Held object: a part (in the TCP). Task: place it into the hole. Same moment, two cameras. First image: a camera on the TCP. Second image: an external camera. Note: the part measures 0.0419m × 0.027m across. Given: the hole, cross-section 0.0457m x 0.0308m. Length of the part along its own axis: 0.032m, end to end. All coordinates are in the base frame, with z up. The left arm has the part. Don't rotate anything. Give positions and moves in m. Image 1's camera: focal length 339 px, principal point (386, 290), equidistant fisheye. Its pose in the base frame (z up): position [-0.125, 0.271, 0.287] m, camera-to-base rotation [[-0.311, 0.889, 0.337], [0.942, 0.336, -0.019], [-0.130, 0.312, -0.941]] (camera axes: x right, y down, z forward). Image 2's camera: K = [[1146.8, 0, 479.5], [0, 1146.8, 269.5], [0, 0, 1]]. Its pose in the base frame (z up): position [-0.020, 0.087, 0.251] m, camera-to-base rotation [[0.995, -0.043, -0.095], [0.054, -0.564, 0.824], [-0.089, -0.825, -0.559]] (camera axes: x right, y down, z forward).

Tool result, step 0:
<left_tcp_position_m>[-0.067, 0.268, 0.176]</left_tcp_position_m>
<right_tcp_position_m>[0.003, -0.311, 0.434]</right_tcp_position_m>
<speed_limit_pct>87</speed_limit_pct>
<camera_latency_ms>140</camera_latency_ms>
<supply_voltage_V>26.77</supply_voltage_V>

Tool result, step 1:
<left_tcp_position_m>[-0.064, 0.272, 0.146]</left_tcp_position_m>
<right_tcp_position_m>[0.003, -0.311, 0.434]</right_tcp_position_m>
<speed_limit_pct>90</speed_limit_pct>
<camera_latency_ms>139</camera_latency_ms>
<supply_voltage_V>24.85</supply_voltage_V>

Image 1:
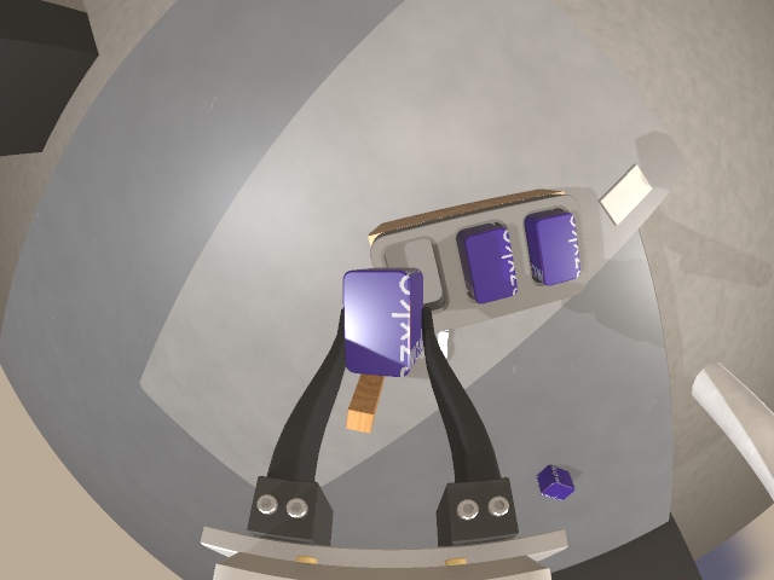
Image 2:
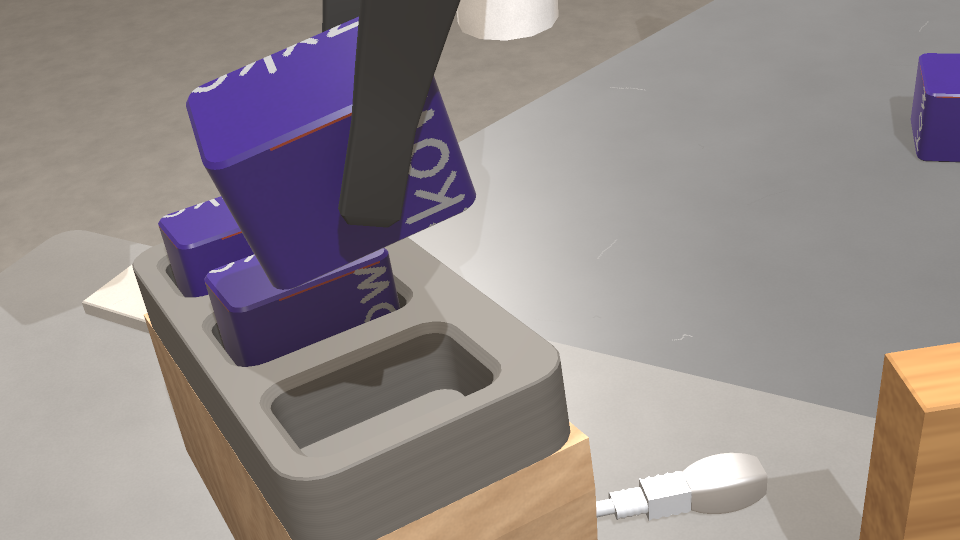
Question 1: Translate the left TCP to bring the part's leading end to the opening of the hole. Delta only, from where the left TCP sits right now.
[-0.004, 0.006, -0.049]
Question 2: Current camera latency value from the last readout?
139 ms
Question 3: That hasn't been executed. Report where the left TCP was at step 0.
[-0.067, 0.268, 0.176]
